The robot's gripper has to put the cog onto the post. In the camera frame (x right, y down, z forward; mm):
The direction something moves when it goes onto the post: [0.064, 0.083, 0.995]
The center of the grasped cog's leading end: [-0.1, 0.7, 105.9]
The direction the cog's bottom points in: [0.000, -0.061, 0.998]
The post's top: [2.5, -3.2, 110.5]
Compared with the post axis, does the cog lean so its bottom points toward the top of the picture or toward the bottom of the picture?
Up
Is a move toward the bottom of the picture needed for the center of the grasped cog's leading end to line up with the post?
No
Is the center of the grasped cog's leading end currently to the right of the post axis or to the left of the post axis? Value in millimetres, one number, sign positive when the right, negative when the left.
-2.4
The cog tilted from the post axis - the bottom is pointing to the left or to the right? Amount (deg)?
4° left
